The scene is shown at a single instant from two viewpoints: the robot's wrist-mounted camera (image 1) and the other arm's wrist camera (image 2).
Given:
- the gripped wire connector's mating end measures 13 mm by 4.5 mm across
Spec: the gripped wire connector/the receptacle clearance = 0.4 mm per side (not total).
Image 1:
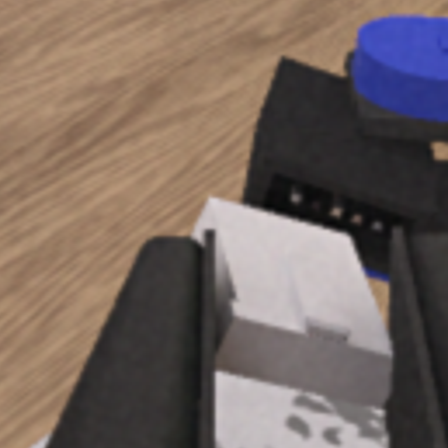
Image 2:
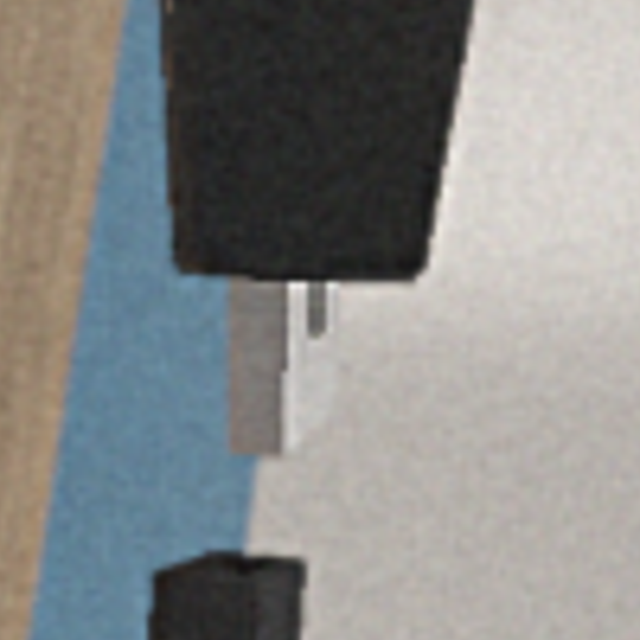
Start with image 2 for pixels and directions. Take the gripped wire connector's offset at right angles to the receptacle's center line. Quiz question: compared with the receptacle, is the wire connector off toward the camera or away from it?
Away from it

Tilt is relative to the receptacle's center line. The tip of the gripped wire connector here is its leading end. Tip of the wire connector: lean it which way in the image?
Left

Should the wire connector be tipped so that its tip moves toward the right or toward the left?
Its tip should move toward the left.

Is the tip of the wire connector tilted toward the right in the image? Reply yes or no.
yes

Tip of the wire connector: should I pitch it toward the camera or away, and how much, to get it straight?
Toward, 14°

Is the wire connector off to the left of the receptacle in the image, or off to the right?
It's off to the right.

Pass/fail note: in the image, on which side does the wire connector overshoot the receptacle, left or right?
Right

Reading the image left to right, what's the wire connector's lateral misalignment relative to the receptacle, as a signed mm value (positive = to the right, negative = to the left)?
+3 mm
